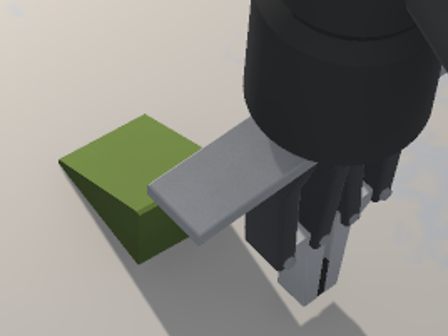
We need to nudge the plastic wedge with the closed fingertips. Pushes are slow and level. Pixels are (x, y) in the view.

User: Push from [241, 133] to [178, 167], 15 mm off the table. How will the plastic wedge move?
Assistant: It slides along with almost no turn.
